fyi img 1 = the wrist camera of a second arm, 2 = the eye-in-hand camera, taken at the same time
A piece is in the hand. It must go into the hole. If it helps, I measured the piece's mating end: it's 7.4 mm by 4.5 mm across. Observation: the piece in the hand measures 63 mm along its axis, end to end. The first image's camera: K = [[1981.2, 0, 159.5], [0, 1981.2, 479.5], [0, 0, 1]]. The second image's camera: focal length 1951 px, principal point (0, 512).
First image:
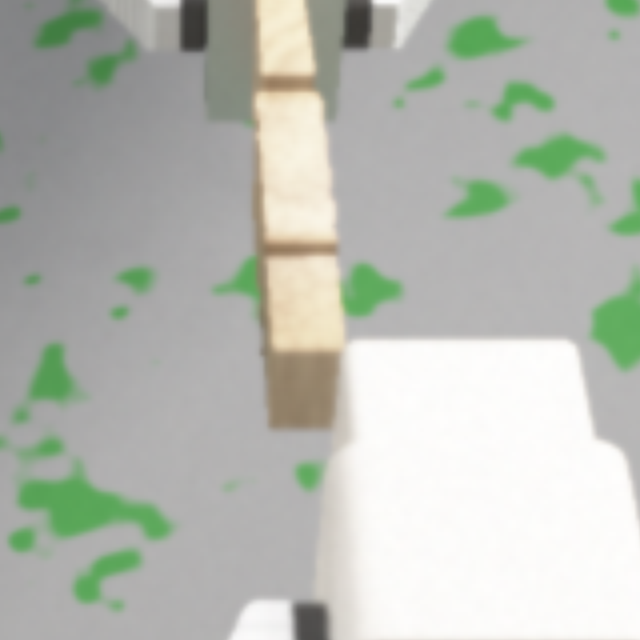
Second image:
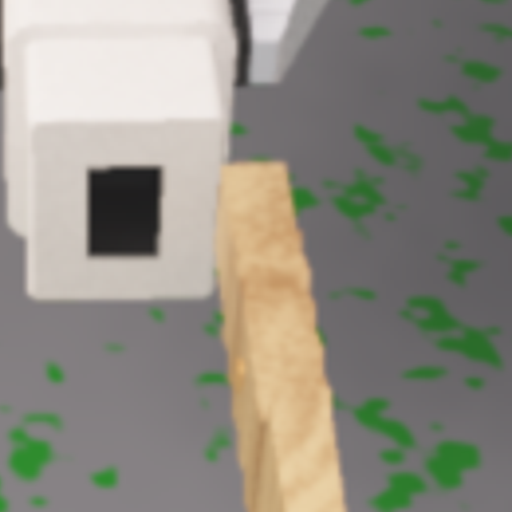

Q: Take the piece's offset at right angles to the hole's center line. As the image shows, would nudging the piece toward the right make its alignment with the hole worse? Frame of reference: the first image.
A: No
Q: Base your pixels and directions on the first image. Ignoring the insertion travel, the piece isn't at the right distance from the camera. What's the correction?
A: Move it farther from the camera.
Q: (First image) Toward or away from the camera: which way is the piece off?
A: Toward the camera
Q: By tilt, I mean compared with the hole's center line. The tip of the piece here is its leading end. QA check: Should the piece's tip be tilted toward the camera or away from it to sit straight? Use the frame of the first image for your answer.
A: The tip should be tilted 3° away from the camera.
